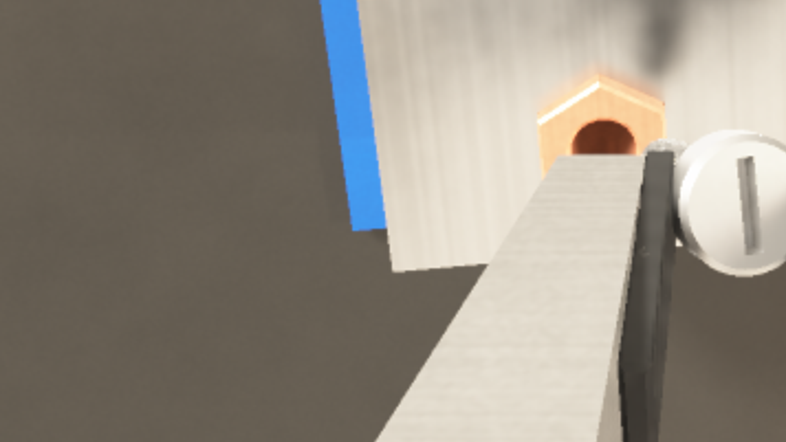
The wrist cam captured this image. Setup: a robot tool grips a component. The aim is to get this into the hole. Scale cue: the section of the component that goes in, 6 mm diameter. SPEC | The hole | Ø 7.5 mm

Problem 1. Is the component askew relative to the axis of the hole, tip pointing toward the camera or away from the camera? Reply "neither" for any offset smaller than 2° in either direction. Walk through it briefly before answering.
Tip at [664, 165]
30 mm back along its center line: [746, 204]
If it were straight, that would be at [681, 324]
The difference has a component of 102.2 px toward the camera
At about 11.07 px/mm, that's 102.2 / 11.07 = 9.2 mm
Its tail end leans asin(9.2 / 30) = 18° that way, so its tip points away from the camera
=> away
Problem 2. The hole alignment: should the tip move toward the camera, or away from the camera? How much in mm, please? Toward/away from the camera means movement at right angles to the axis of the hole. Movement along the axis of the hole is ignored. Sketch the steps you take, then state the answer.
Tip at [664, 165], hole at [603, 151]
Gap along the axis ≈ 11.6 mm
Pushed straight in, it lands at [660, 121]
Its miss has a component of 26.3 px toward the camera
Scale that way ≈ 8.11 px/mm
Offset = 26.3 / 8.11 = 3.2 mm
=> away, 3.2 mm
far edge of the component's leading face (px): [667, 193]
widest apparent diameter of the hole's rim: 66 px
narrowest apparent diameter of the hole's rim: 60 px
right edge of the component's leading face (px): [691, 163]
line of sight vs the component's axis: 14°
